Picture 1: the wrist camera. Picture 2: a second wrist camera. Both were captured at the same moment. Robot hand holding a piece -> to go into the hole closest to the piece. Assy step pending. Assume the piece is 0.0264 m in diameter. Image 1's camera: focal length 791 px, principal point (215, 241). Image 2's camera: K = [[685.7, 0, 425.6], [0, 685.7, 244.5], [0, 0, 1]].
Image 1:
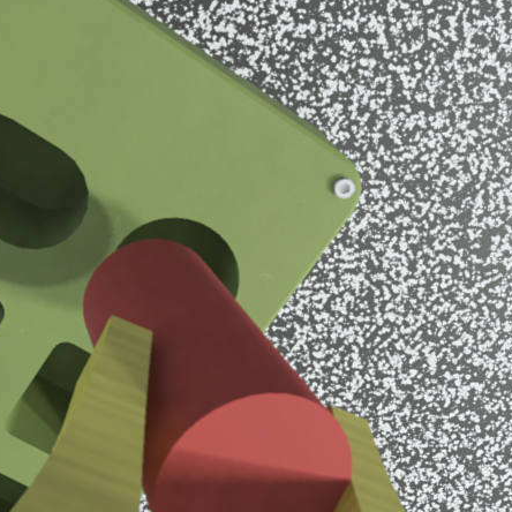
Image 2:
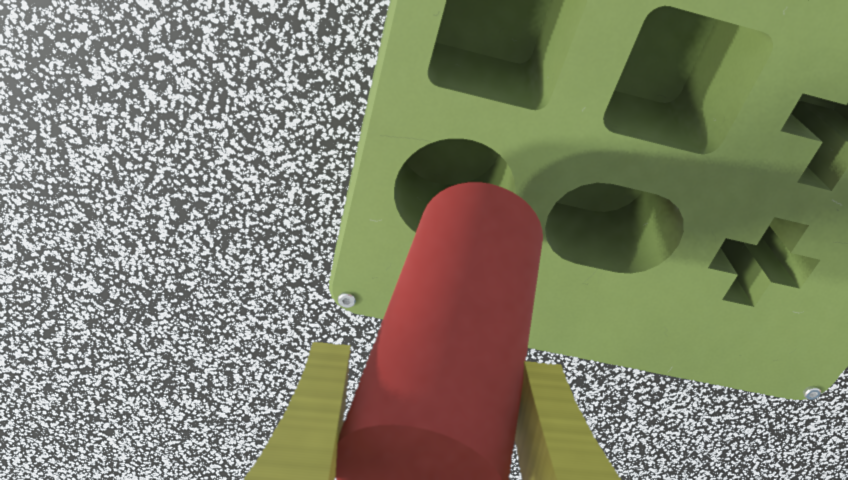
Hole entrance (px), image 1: (173, 280)
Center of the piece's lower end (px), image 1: (150, 303)
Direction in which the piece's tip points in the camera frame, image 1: [-0.29, -0.31, 0.91]
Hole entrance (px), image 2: (454, 193)
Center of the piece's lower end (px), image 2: (481, 234)
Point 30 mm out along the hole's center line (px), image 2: (459, 268)
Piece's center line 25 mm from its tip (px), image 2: (460, 313)
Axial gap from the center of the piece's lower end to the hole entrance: 17 mm
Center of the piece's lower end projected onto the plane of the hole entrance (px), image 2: (476, 195)
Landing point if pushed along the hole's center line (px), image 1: (151, 272)
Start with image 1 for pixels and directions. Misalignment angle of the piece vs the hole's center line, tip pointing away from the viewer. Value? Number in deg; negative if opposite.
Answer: 0.3
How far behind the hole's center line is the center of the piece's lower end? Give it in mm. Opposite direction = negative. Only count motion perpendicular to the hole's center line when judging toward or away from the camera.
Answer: -2
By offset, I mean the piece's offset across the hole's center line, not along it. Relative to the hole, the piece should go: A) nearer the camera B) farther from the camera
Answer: B
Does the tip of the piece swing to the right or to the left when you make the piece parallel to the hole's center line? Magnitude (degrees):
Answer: Right, 13.1°
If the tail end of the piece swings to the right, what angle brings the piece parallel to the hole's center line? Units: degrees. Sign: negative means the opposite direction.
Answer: -13.1
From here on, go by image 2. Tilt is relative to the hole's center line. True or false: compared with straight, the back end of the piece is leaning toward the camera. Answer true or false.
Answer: false
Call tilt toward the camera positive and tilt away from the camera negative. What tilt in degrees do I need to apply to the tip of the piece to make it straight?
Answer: -3.1°
